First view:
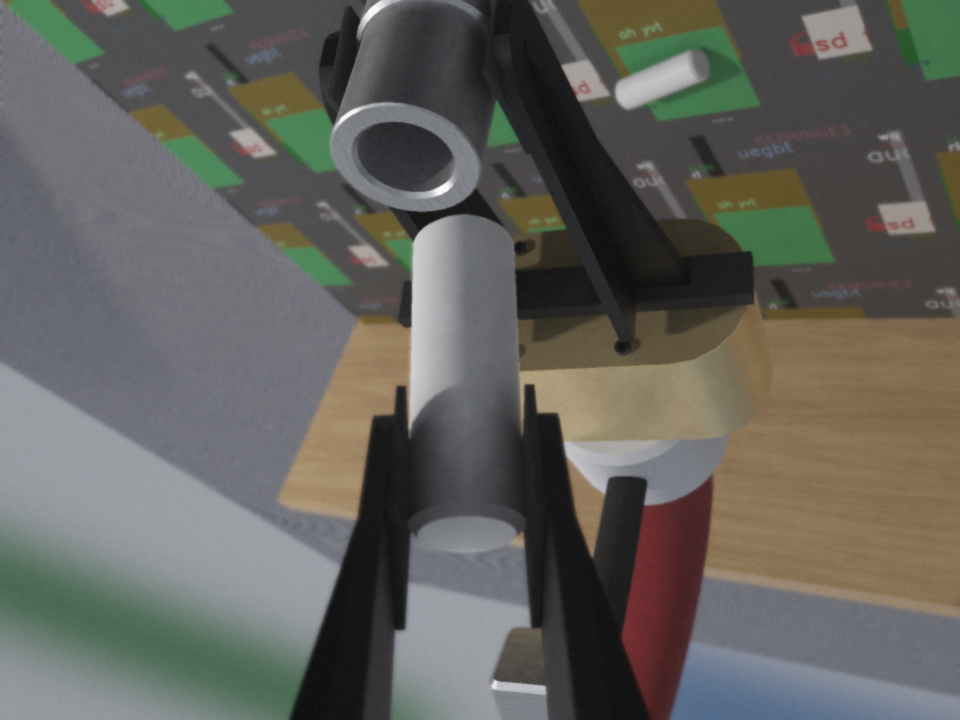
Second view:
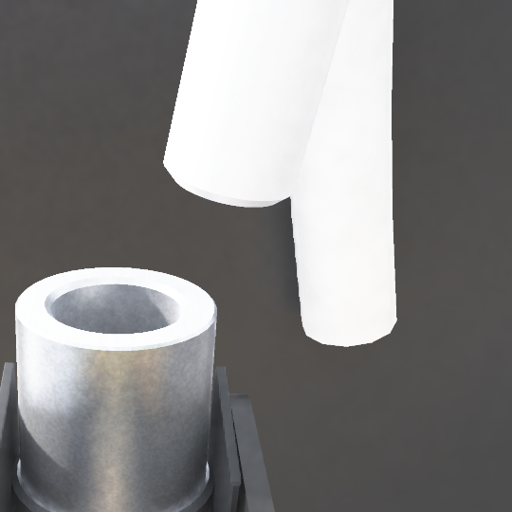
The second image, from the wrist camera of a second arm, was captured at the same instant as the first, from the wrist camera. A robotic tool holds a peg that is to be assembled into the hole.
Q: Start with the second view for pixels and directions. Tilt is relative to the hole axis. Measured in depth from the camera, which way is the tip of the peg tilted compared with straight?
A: Away from the camera

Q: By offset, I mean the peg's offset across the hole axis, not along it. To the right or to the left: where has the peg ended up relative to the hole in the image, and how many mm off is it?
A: To the right, 14.7 mm

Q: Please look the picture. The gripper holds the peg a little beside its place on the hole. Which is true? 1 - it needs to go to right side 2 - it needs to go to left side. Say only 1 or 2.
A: 2

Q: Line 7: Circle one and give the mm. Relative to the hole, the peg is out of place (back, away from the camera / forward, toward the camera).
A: Forward, toward the camera, 2.0 mm

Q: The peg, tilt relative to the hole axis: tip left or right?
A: Left
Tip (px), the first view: (463, 241)
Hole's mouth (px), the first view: (405, 161)
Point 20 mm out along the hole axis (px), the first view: (383, 243)
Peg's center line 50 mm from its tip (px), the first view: (466, 501)
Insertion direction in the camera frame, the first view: [0.16, -0.84, 0.52]
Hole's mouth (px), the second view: (116, 303)
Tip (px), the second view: (226, 184)
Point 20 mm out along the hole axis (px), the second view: (118, 169)
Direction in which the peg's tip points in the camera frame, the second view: [-0.18, 0.85, 0.49]
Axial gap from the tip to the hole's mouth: 18.9 mm
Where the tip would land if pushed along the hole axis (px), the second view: (217, 313)
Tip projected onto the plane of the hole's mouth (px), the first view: (480, 163)
